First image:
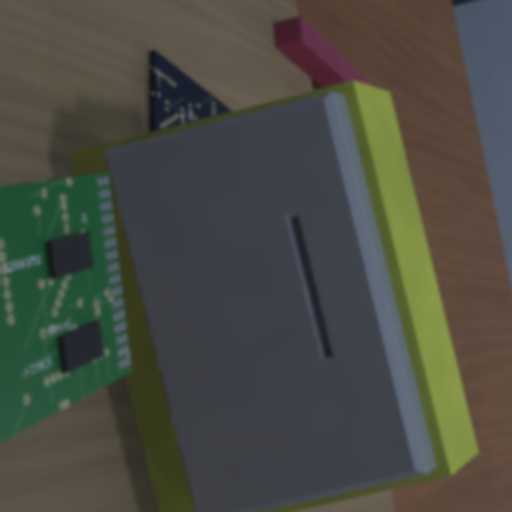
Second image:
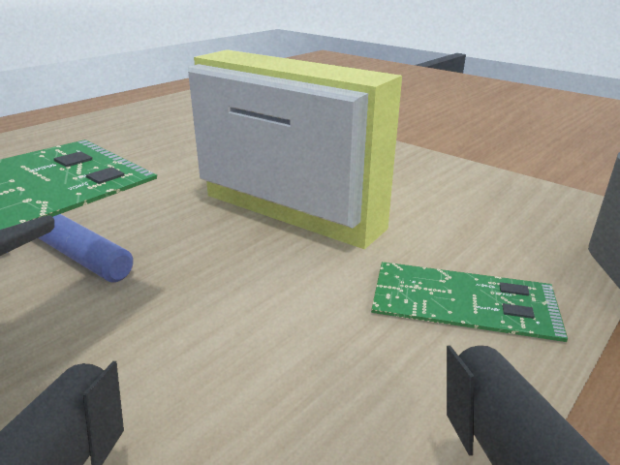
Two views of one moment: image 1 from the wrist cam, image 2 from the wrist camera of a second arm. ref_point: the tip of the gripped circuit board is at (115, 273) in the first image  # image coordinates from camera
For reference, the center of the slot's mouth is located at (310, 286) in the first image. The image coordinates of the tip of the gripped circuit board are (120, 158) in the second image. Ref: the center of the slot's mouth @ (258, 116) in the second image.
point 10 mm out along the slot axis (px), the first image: (289, 290)
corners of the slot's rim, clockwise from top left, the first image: (288, 216), (296, 214), (331, 356), (323, 358)
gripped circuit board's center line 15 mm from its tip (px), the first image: (66, 290)
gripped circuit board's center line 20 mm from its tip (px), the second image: (73, 172)
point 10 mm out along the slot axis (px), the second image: (242, 121)
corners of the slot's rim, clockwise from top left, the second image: (229, 107), (289, 120), (289, 125), (229, 111)
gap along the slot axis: 66.3 mm
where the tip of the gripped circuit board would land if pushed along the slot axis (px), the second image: (245, 113)
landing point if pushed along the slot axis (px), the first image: (302, 255)

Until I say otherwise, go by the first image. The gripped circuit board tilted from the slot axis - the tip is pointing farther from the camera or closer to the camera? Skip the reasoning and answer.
farther

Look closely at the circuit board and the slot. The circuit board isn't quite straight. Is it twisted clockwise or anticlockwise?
clockwise

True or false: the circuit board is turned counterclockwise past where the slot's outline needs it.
False

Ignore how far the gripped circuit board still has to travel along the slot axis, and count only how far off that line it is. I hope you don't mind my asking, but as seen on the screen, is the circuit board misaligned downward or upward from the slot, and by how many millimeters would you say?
Upward, 7.4 mm

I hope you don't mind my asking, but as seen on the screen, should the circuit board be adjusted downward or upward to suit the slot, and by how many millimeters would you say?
Downward, 7.4 mm

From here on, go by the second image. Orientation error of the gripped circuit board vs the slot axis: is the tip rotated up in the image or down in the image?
down

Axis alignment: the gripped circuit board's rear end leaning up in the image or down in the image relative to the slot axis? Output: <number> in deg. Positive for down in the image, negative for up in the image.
-3
